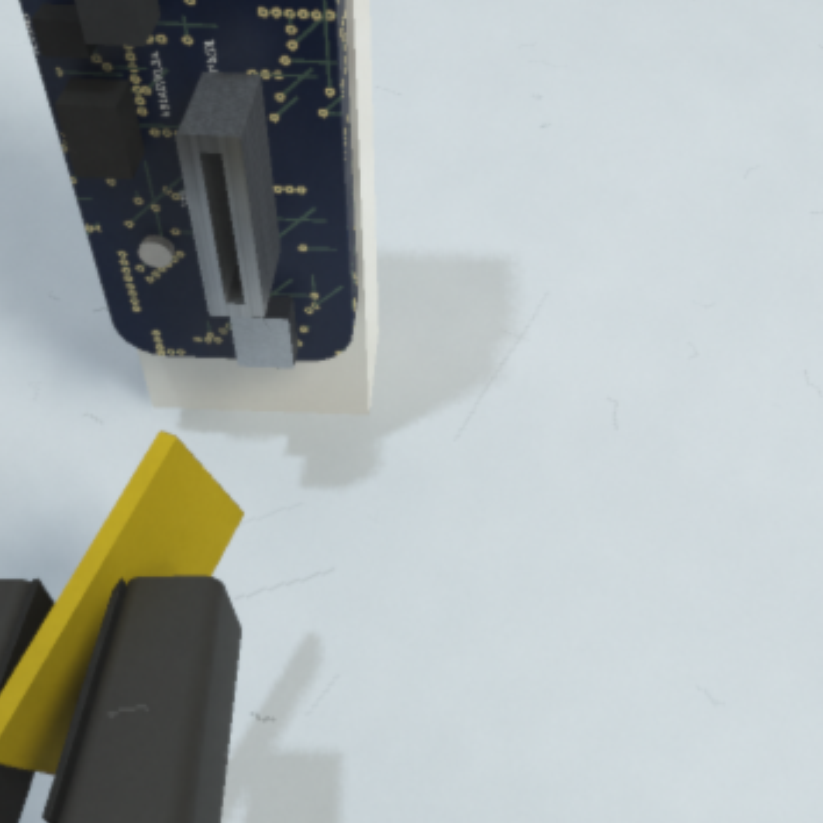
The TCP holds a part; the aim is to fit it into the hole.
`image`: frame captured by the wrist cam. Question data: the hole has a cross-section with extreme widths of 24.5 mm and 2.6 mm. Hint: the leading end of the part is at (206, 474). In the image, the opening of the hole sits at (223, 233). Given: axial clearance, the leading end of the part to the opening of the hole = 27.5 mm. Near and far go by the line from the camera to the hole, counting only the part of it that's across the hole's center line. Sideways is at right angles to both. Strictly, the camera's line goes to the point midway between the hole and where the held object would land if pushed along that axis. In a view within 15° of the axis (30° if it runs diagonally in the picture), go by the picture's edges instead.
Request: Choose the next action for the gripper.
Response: Tilt the part's rear end 14 deg right and 24 deg towards the camera, pivoting on its leading end. Turn it 5 deg clockwise, as seen from its rear end. Move the part 5.6 mm left and 11.2 mm towards the camera. Then guide it straight in.
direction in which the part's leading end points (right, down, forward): [0.37, -0.80, 0.47]
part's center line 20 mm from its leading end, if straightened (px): (163, 644)
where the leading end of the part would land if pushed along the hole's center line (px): (250, 305)
